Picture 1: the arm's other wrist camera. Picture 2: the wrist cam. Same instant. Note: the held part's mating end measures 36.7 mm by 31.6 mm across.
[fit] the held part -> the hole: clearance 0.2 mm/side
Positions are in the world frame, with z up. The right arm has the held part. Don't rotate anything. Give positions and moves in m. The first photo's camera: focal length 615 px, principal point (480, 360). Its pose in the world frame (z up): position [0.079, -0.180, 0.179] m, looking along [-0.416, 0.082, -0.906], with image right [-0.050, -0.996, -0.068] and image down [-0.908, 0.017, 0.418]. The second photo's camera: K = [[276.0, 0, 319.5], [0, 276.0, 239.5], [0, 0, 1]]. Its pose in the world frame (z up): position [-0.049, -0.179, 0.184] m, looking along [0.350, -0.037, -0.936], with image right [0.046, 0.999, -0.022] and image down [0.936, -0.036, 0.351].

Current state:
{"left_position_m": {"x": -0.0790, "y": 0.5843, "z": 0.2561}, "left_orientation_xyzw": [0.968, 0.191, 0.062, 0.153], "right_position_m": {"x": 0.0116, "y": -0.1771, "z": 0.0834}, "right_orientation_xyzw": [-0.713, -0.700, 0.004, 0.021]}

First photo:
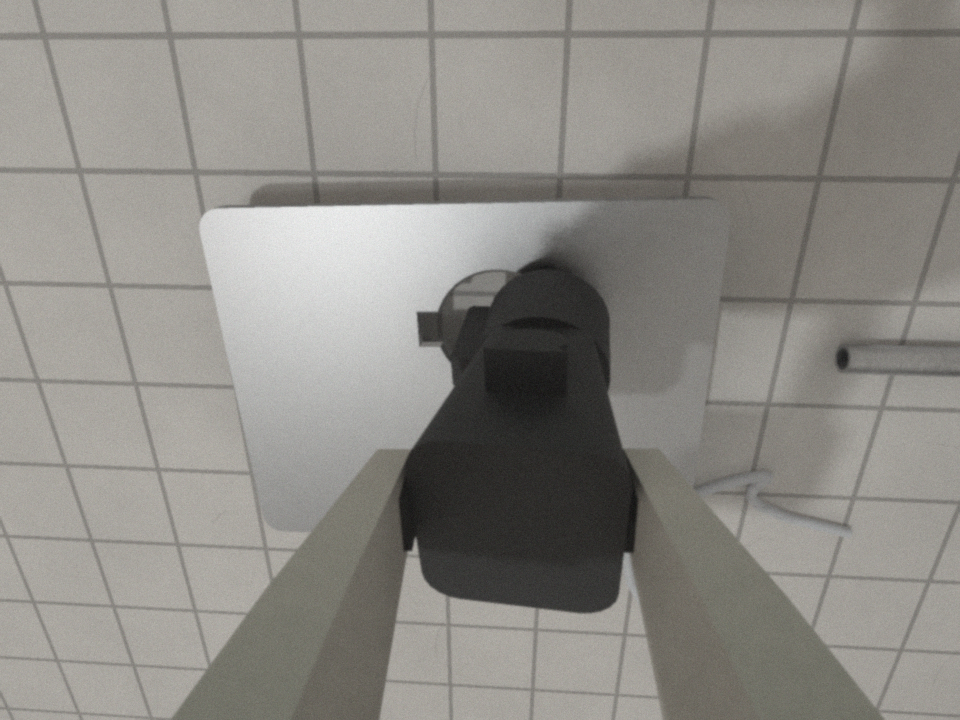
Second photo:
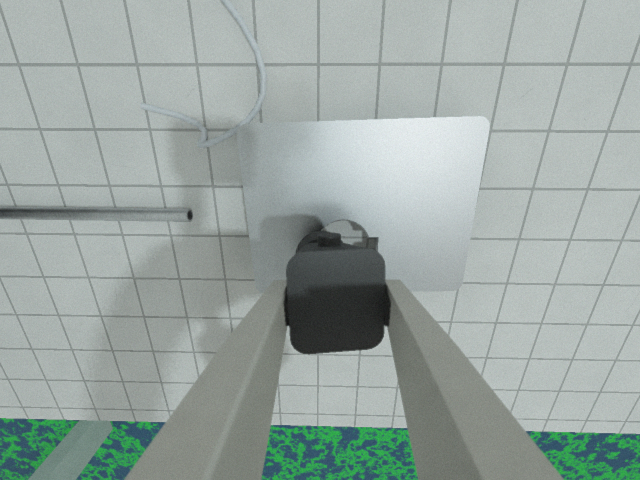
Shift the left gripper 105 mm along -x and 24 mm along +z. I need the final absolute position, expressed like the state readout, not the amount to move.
{"x": -0.1840, "y": 0.5843, "z": 0.2801}

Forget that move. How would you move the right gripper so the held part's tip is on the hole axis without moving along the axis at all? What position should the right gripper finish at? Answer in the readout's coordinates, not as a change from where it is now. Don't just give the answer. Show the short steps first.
Now at {"x": 0.0116, "y": -0.1771, "z": 0.0834}
Move by {"x": -0.0040, "y": 0.0139, "z": 0.0000}
x: 0.0116 - 0.0040 = 0.0076
y: -0.1771 + 0.0139 = -0.1632
z: 0.0834 + 0.0000 = 0.0834
=> {"x": 0.0076, "y": -0.1632, "z": 0.0834}

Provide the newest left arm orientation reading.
[0.968, 0.191, 0.062, 0.153]
